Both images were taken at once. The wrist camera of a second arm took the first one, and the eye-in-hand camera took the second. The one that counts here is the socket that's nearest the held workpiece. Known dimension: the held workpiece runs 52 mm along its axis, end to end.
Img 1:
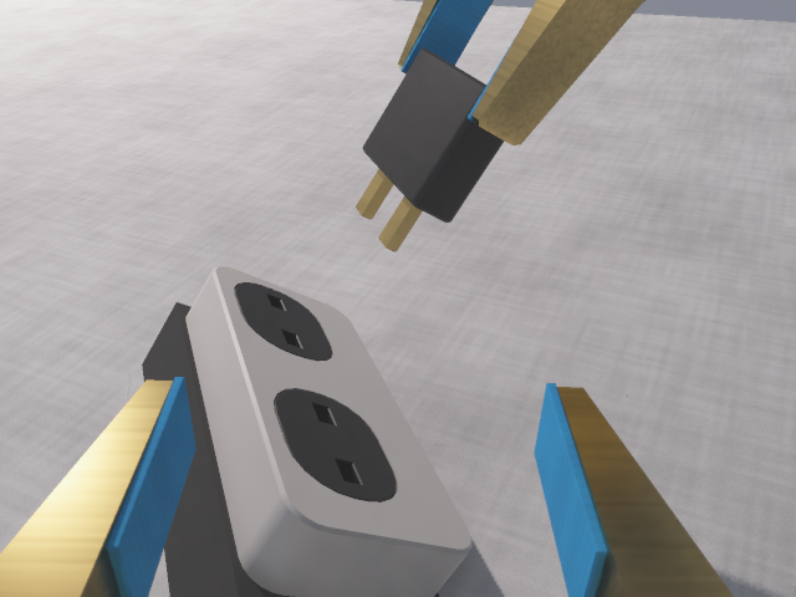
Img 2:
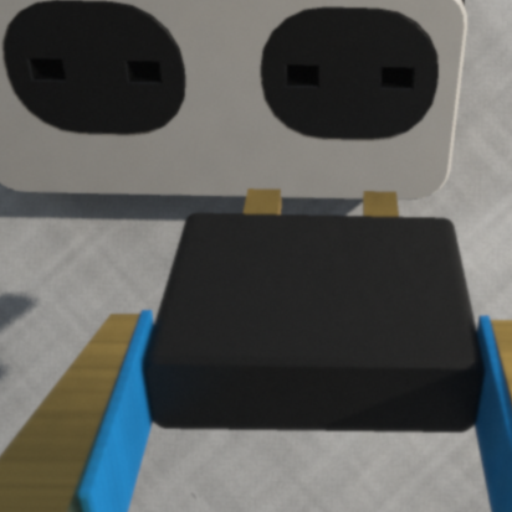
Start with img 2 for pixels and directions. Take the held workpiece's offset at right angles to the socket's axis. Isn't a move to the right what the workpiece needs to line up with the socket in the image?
Yes
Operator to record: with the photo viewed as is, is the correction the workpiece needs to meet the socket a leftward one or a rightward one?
Rightward
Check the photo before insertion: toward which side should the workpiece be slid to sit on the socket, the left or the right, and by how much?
The right, 5 mm
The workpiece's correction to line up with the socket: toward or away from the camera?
Toward
